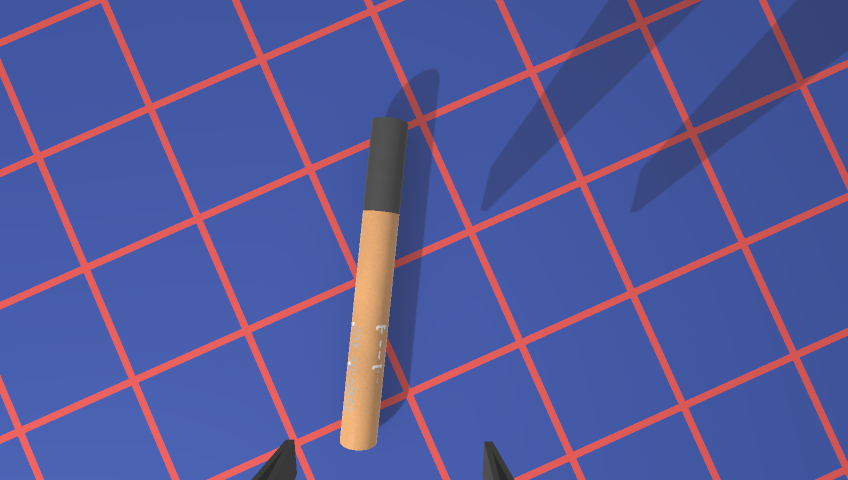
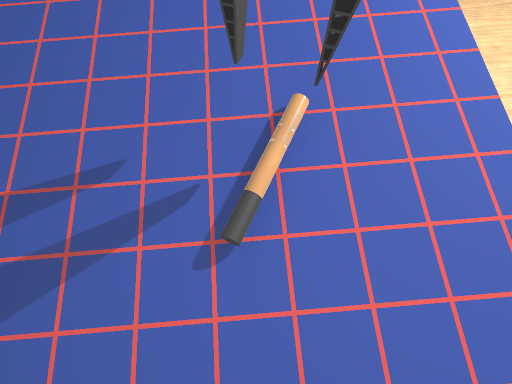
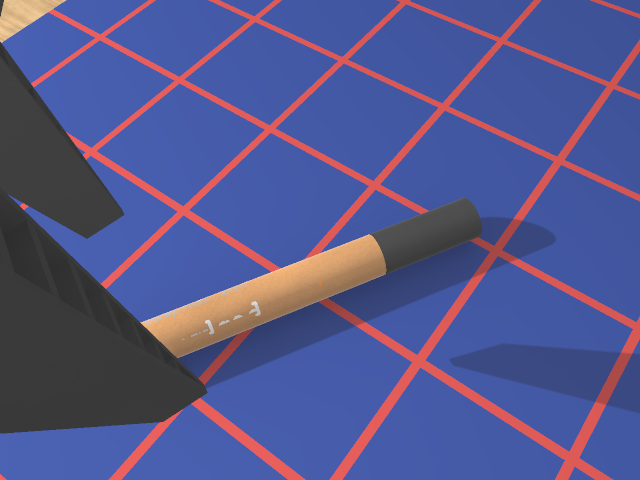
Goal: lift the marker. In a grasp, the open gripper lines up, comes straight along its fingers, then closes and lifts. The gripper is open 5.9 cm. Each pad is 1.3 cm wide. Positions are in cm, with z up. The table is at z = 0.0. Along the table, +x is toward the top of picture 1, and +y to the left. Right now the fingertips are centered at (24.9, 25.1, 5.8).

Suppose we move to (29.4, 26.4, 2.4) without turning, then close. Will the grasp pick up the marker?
No

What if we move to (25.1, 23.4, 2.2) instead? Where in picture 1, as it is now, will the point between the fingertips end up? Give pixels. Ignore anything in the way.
(439, 408)

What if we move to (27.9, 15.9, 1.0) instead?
(612, 333)
